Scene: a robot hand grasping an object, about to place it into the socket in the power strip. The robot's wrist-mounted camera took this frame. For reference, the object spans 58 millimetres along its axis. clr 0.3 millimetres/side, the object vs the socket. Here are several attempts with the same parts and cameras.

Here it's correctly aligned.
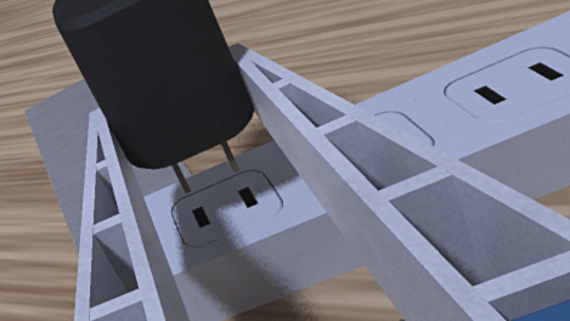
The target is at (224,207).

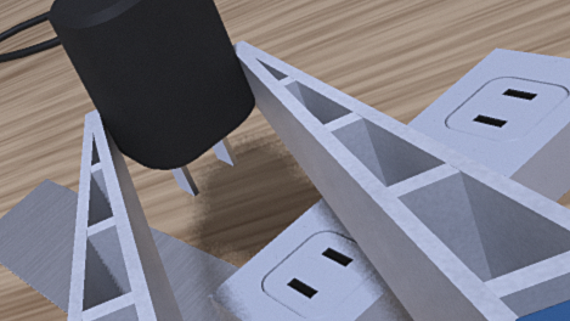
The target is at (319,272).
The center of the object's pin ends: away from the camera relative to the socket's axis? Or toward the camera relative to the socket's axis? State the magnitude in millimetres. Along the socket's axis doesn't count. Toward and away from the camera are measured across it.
Away, 6.7 mm
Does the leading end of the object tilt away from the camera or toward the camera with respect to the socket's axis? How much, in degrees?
0°
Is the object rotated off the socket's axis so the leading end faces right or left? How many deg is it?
0°
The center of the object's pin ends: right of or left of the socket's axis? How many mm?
Left, 14.8 mm

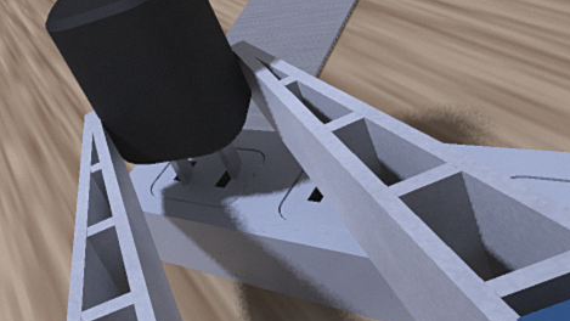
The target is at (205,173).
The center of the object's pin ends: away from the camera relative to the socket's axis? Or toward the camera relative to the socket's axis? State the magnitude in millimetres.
Toward, 2.1 mm
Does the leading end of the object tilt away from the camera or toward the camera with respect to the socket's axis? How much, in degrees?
0°
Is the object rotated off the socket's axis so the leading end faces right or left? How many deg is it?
Right, 2°
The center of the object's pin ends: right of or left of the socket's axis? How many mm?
Right, 1.4 mm

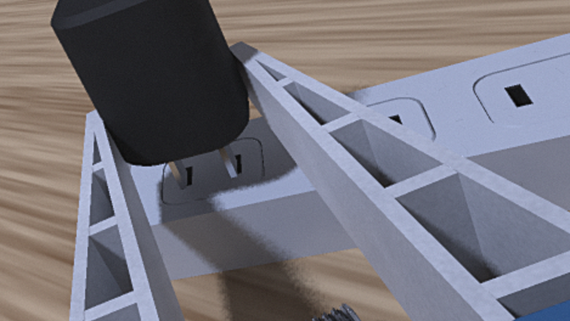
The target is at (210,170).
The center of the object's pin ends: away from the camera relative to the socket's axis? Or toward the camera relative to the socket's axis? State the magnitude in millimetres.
Toward, 4.2 mm
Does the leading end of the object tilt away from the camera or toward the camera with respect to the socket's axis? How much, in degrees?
0°
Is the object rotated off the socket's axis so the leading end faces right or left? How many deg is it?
0°

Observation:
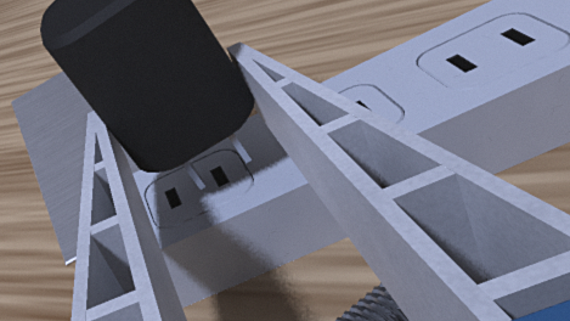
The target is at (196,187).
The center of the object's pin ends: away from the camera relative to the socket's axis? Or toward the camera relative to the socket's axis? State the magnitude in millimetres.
Away, 0.2 mm
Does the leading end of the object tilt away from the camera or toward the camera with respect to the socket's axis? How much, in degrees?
0°
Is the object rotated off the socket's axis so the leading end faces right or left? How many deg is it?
Right, 6°
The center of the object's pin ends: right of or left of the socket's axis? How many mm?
Right, 7.8 mm
